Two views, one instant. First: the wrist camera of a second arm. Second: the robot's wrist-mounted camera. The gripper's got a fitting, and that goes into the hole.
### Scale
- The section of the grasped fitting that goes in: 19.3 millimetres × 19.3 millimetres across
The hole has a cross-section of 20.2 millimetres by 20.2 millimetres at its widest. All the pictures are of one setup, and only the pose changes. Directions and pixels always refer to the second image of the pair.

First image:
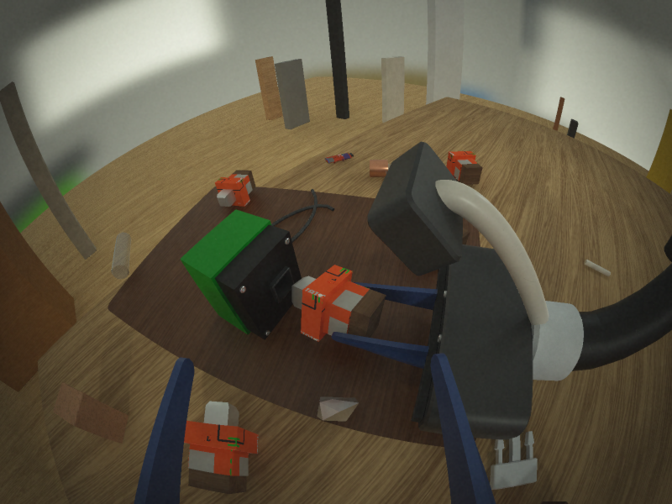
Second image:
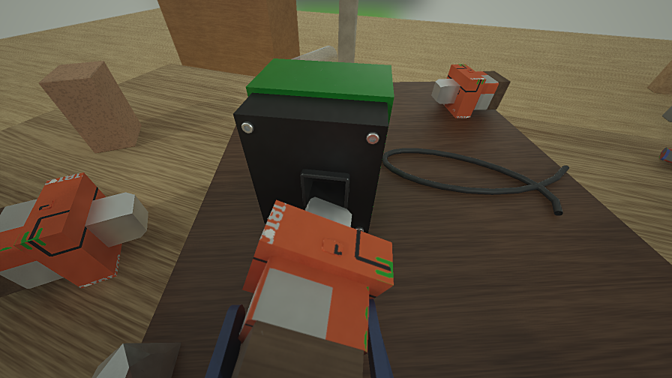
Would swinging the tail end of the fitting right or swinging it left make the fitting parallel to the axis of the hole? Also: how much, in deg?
0.0°

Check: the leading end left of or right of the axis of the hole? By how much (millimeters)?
Right, 2 mm

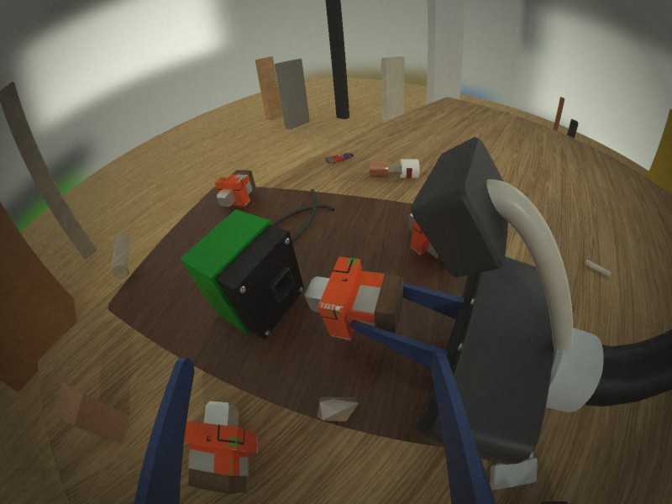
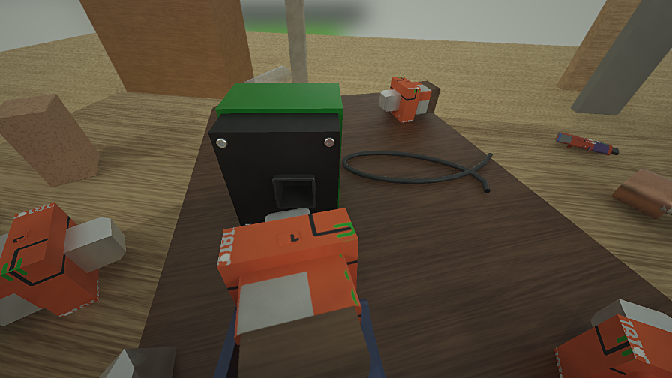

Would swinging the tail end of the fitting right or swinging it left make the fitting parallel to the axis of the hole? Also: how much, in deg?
Left, 9.6°

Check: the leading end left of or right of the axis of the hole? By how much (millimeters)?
Left, 1 mm

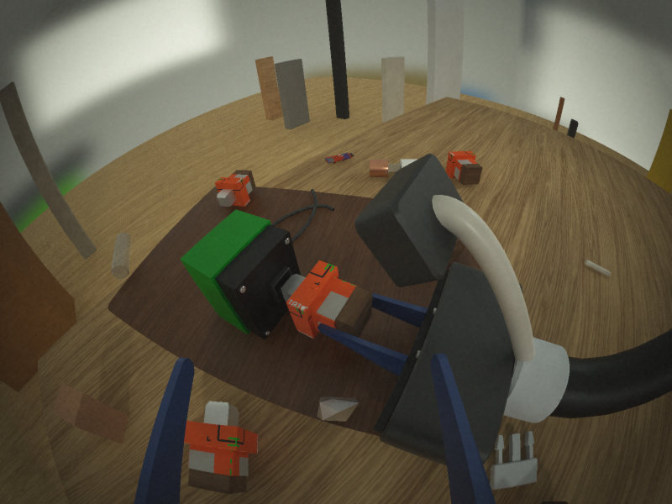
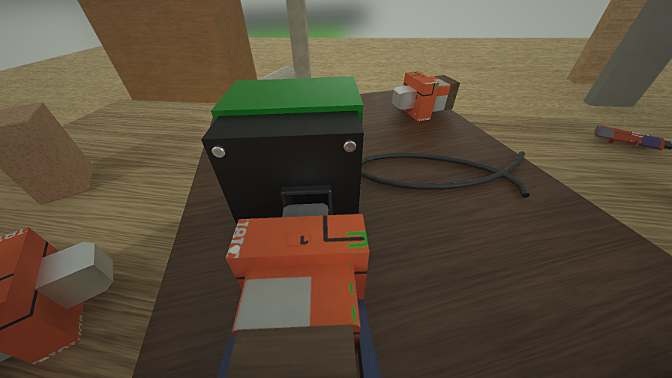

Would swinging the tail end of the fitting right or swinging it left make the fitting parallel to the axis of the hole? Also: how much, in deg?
0.0°

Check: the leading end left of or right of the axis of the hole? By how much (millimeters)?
0 mm

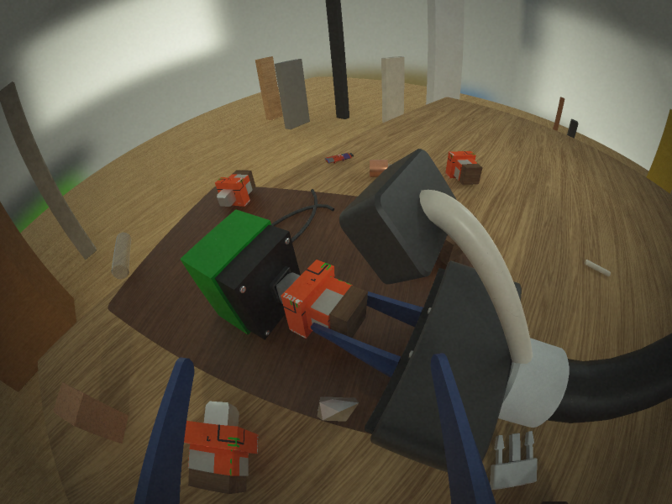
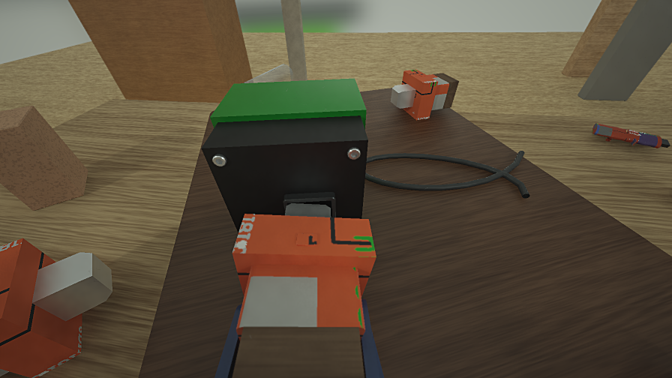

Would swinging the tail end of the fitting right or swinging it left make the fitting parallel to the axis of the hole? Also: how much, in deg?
Right, 1.1°

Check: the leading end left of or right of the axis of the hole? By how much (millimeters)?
Left, 1 mm

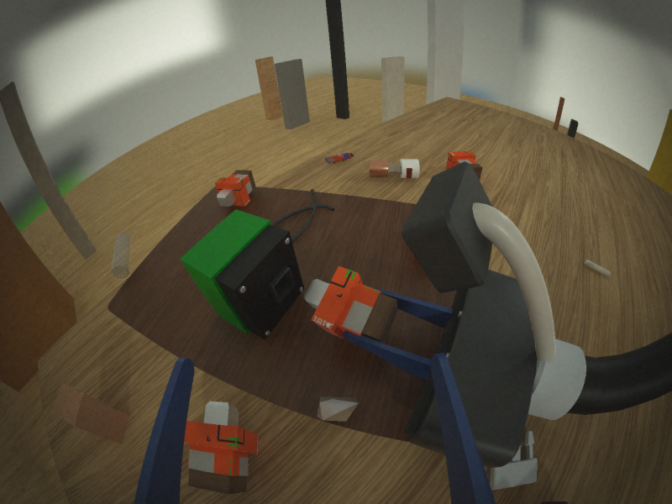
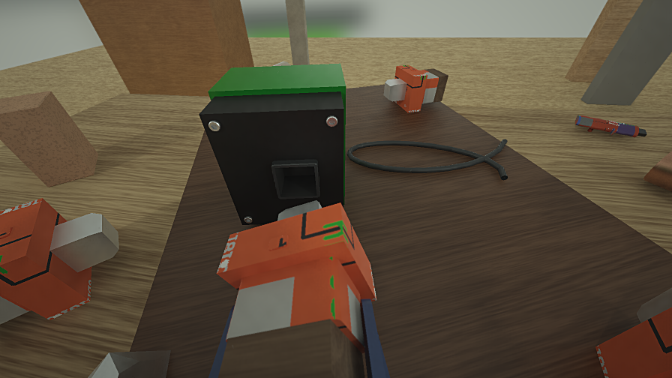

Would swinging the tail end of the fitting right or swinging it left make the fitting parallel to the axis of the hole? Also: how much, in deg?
0.0°

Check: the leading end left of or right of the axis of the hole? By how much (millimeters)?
Right, 7 mm

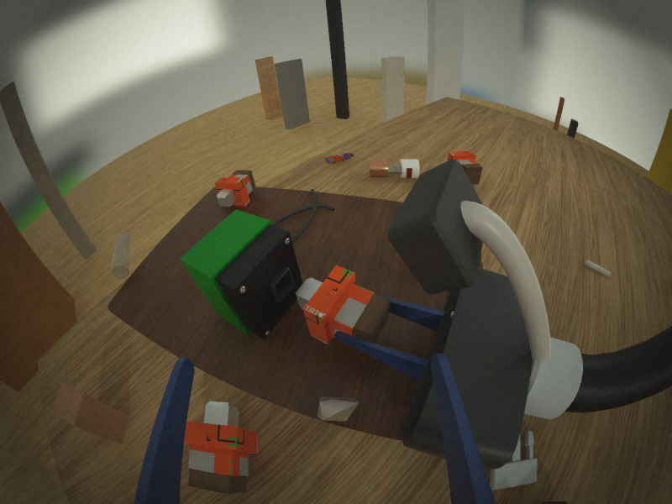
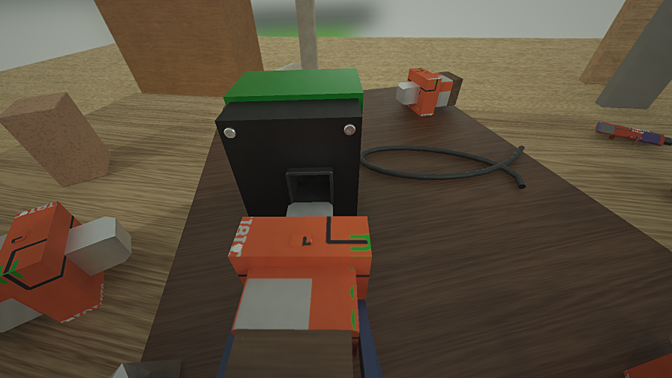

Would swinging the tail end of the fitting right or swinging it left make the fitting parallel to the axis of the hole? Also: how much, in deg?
Right, 1.0°

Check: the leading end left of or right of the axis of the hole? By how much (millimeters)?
Right, 2 mm
